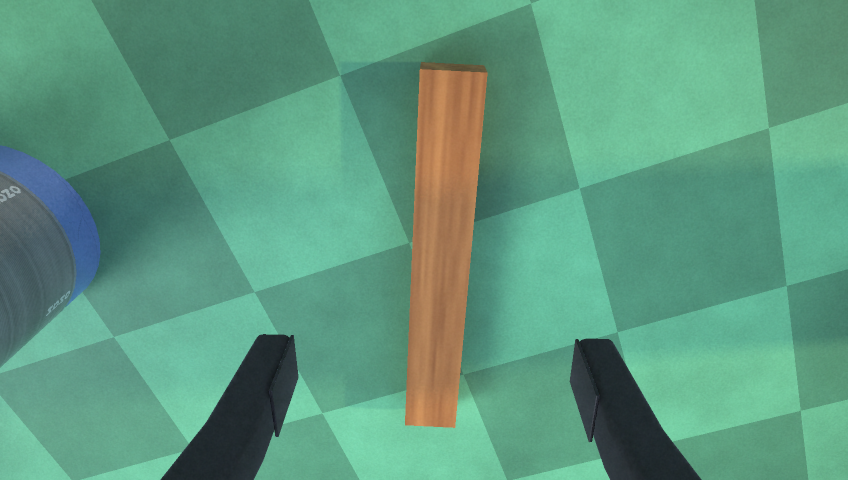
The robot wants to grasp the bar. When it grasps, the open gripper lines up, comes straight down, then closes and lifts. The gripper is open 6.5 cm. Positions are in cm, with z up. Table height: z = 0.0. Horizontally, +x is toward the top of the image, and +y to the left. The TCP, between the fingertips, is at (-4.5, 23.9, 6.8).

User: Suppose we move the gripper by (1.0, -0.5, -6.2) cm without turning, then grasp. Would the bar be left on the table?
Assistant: No

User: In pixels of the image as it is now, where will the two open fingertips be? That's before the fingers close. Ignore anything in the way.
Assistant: (349, 214) and (550, 216)

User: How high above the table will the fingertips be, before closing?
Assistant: 0.6 cm

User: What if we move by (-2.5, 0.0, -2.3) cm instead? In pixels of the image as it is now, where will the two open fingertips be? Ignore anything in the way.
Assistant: (322, 378) and (545, 382)

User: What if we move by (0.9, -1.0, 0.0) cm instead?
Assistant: (337, 324) and (622, 328)

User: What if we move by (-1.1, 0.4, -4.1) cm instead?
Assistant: (315, 304) and (526, 307)

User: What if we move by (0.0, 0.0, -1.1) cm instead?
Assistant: (305, 330) and (563, 333)

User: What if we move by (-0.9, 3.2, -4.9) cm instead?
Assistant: (232, 286) and (435, 288)

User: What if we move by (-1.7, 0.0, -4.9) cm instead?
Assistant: (334, 308) and (534, 310)

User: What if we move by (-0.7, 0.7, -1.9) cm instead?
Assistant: (287, 335) and (527, 338)

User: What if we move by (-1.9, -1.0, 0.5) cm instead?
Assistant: (338, 434) and (607, 438)
